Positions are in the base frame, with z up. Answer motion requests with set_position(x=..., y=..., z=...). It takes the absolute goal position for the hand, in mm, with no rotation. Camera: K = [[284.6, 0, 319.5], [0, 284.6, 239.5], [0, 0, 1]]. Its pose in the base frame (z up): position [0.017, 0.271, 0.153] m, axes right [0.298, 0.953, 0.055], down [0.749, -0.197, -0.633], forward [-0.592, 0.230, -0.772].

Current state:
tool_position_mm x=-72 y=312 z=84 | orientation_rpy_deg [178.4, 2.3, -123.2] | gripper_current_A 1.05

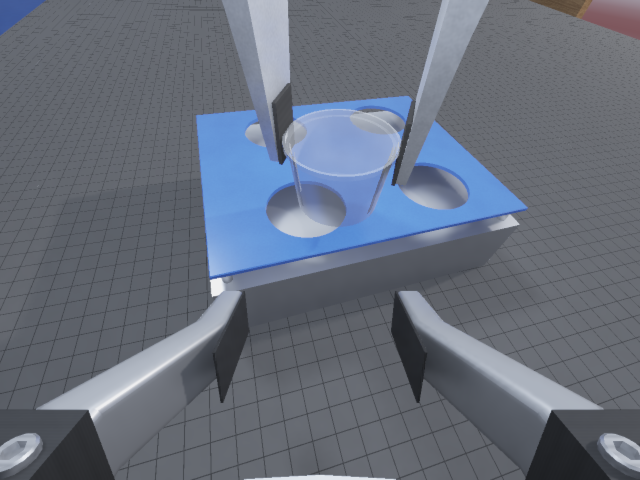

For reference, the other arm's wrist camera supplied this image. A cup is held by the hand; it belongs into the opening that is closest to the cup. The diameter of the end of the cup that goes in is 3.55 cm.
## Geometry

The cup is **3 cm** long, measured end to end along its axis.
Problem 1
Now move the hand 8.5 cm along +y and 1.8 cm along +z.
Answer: set_position(x=-72, y=397, z=102)

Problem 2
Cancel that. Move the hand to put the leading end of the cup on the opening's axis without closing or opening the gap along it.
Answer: set_position(x=-82, y=301, z=84)

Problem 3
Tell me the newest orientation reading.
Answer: [178.4, 2.3, -123.2]
